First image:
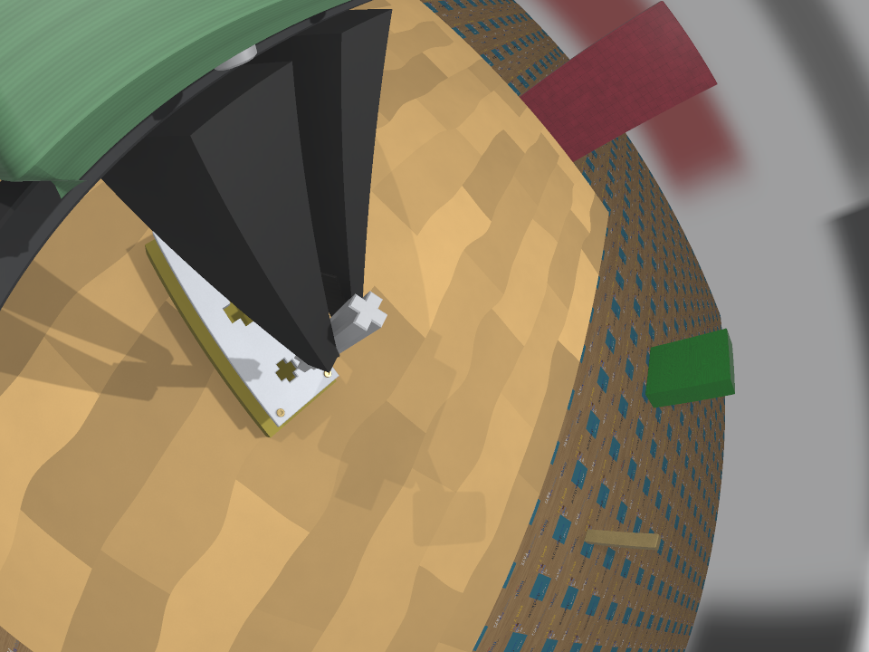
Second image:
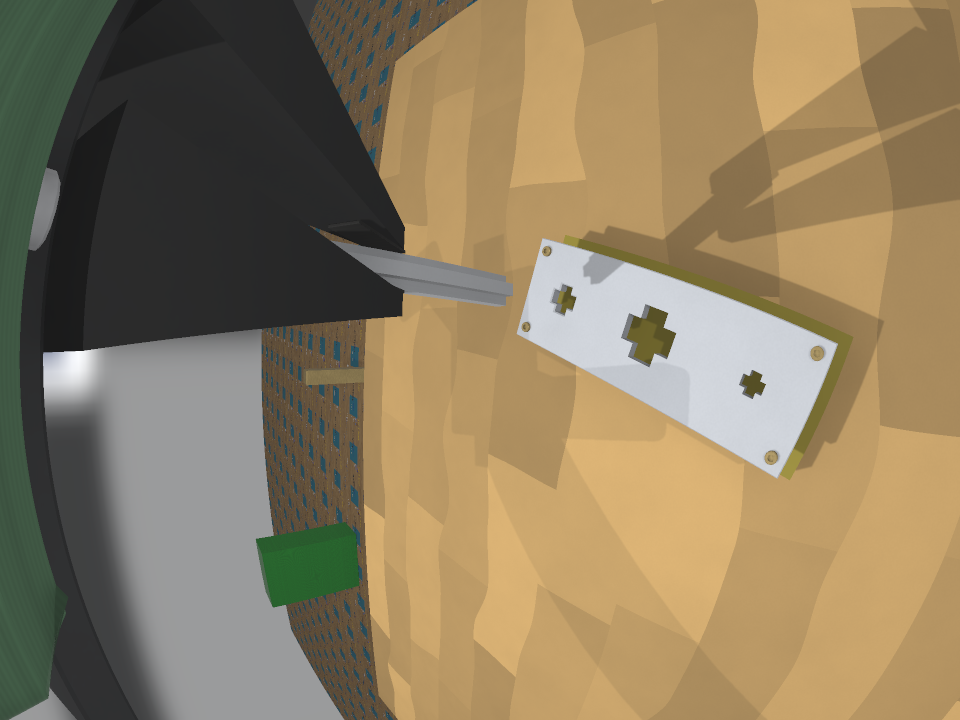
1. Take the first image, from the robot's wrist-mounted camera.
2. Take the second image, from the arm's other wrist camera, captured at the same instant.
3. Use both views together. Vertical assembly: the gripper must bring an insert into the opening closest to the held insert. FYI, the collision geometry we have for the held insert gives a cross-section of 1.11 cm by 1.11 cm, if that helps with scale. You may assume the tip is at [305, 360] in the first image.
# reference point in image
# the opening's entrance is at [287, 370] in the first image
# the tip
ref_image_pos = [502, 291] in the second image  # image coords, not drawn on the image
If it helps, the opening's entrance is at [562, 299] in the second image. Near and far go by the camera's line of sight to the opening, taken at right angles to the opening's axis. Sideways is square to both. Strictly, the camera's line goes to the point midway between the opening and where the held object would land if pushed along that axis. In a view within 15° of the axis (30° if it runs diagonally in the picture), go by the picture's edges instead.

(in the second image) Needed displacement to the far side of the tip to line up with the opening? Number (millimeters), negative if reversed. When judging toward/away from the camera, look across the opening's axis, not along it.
0

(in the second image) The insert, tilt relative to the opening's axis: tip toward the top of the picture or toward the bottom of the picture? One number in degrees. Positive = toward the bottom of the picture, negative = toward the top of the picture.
+3

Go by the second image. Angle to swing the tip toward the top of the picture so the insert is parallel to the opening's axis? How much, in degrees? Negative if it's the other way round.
+3

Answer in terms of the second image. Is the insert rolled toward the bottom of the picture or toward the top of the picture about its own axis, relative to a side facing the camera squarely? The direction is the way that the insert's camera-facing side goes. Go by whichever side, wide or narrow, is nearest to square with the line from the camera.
Up

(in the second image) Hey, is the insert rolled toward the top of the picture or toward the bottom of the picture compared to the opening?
Up

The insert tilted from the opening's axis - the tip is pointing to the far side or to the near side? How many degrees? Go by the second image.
4° to the far side

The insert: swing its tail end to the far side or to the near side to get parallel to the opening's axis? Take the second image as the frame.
Far side
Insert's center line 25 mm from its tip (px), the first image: [318, 349]
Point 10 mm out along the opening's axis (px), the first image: [291, 367]
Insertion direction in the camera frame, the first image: [-0.59, 0.24, 0.77]
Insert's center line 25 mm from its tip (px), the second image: [451, 282]
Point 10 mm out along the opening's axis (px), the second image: [548, 297]
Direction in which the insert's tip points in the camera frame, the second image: [0.71, 0.01, 0.71]
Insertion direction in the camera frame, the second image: [0.76, -0.02, 0.65]
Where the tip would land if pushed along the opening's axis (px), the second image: [562, 299]
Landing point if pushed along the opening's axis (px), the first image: [287, 370]
